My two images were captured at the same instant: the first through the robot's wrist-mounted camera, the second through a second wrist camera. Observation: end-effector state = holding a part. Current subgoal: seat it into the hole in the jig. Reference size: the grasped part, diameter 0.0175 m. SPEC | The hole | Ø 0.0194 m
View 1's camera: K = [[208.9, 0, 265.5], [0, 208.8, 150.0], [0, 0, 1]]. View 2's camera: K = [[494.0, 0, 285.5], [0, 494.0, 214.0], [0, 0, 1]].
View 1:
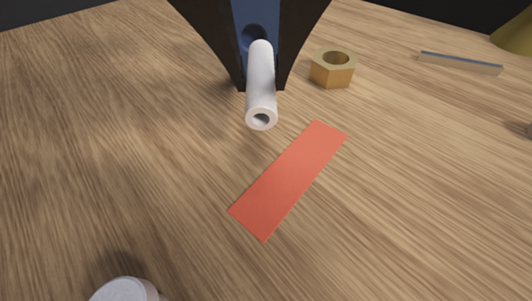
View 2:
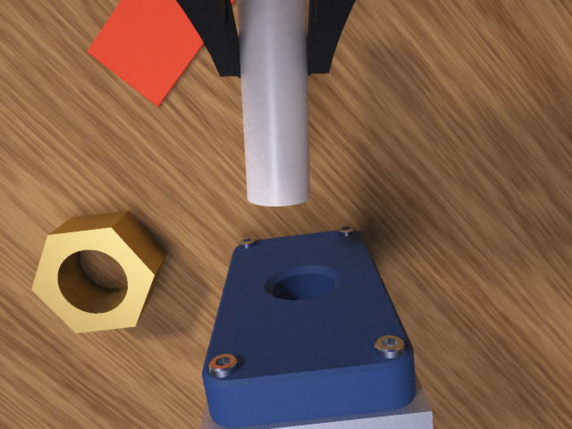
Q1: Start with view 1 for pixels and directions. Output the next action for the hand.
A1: Swing the part's tail end 6° right, pivoting on its tip. Shift the part 4 mm left and 3 mm away from the camera. Then push it straight in.
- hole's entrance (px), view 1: (253, 39)
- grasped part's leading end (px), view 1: (260, 52)
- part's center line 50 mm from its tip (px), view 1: (260, 97)
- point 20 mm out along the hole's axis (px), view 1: (255, 51)
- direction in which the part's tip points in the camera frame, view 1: [-0.02, -0.80, 0.60]
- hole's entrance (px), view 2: (302, 281)
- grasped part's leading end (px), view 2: (278, 197)
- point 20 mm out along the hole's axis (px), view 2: (294, 219)
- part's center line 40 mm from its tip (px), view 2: (273, 46)
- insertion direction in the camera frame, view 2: [0.13, 0.95, 0.30]
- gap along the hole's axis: 28 mm
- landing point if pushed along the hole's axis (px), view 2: (291, 287)
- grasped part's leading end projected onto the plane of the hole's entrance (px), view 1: (257, 34)
